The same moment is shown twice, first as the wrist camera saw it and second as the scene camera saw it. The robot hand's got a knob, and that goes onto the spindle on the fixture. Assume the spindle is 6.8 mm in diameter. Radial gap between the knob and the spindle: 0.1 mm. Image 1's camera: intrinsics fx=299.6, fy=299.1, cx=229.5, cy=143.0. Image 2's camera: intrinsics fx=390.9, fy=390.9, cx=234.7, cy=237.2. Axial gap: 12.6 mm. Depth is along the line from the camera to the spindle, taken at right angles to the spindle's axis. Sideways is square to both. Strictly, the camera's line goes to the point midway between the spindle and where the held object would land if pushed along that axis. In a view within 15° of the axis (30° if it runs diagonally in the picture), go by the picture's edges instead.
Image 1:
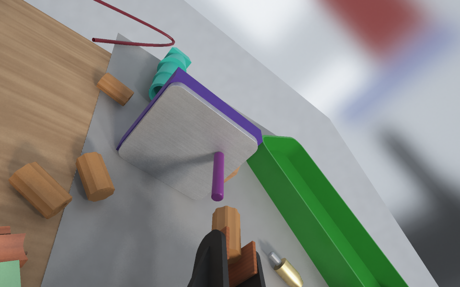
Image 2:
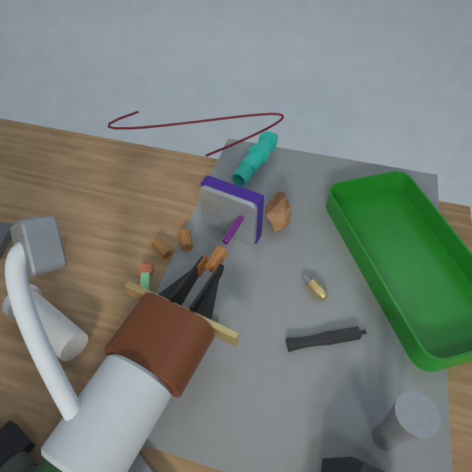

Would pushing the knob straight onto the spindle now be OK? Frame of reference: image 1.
Not yet. Swing the knob's tail end 2° toward the camera, pivoting on its leading end. Move the knob 4.9 mm left and 0.9 mm away from the camera. Then guide it straight on.
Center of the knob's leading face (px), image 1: (226, 214)
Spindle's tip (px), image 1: (217, 197)
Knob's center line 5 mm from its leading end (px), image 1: (226, 222)
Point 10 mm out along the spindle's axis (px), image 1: (216, 211)
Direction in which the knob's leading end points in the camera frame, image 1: [0.00, -0.61, 0.80]
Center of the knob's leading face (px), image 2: (221, 250)
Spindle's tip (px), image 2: (224, 242)
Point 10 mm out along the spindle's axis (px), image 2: (220, 249)
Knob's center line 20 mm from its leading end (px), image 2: (212, 265)
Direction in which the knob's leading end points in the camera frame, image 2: [0.43, -0.73, 0.53]
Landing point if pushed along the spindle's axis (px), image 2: (227, 241)
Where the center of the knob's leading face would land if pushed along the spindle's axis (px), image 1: (226, 196)
